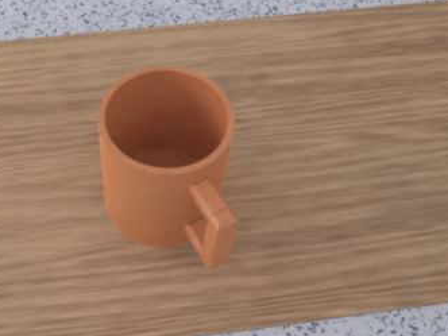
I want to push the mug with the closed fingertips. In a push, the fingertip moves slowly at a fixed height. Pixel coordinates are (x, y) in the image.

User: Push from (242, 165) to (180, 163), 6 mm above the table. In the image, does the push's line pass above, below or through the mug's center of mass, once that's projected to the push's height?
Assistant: Above it

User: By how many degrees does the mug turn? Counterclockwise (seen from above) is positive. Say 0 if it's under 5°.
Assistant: 34
